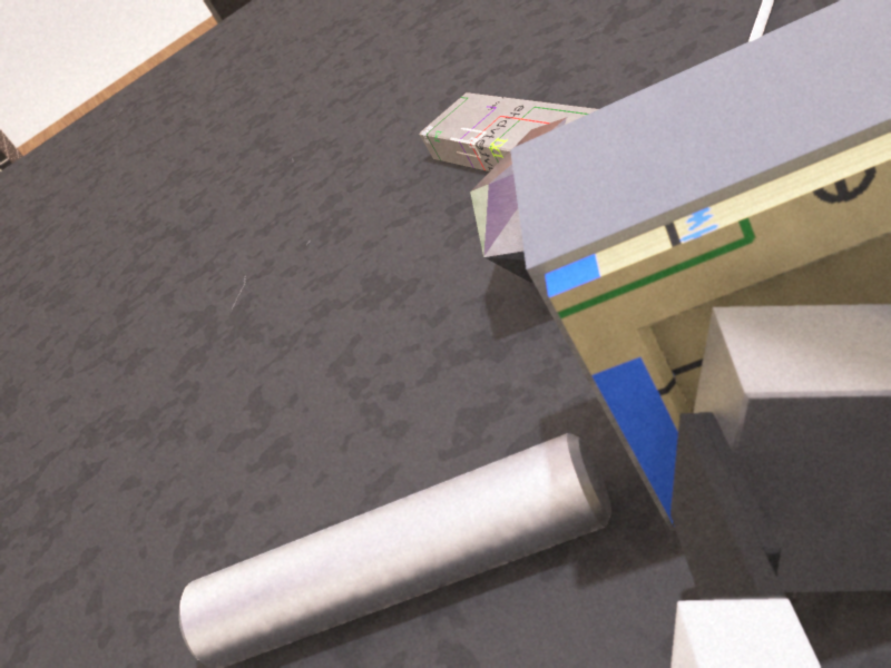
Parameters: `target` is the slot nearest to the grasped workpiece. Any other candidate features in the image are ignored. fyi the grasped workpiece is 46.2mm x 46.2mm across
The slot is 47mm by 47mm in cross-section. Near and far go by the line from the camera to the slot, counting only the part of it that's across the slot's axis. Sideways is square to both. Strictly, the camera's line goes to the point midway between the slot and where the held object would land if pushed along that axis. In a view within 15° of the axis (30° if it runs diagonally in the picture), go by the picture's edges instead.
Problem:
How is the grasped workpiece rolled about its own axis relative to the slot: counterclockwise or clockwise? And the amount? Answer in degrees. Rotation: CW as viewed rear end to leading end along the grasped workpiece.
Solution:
26.0 degrees clockwise
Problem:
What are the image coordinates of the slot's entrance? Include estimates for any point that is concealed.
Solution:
[816, 376]
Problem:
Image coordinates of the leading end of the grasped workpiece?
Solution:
[823, 408]
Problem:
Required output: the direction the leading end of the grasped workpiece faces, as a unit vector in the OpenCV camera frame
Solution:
[-0.02, -0.61, 0.79]
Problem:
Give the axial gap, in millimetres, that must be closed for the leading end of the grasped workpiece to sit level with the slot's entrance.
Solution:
8.2 mm
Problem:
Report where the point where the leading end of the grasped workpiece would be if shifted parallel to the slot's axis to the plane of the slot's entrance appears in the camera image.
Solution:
[809, 378]
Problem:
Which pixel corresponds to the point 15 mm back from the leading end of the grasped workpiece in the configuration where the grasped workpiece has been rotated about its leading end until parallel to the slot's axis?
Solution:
[850, 469]
